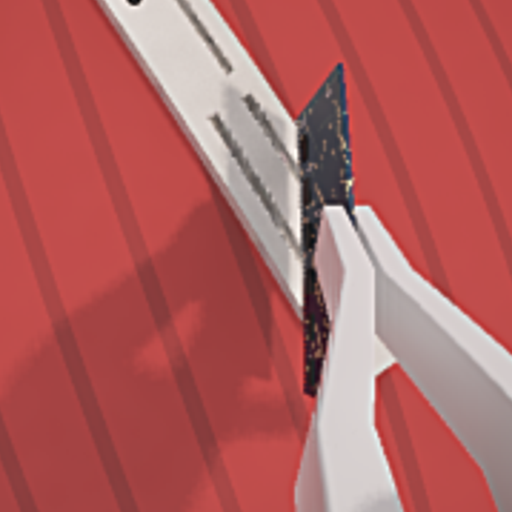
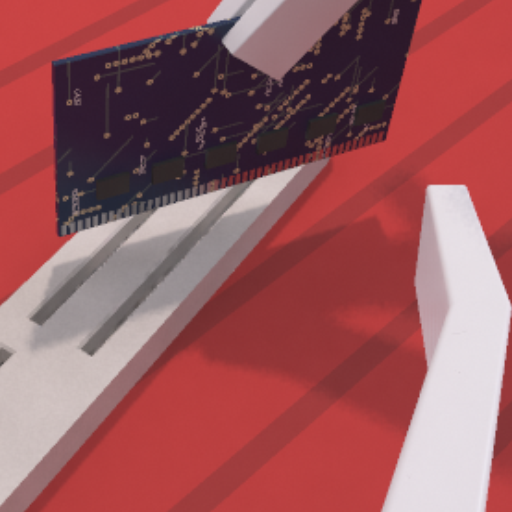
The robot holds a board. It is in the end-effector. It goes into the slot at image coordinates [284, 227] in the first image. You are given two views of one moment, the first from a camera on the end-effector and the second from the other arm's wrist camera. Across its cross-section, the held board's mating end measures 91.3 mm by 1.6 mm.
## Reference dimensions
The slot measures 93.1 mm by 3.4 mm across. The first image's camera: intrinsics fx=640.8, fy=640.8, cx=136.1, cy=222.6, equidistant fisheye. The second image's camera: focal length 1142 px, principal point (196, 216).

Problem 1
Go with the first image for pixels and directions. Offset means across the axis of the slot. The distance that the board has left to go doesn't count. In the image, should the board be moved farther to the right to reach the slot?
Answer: No
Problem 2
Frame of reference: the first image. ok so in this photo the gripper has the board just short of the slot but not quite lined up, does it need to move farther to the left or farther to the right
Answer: farther to the left
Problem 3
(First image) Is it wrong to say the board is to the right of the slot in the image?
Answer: No
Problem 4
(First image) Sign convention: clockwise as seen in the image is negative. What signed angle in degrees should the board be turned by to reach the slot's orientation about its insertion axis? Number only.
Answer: 31.2
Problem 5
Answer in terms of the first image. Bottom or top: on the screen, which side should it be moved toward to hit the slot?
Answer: top
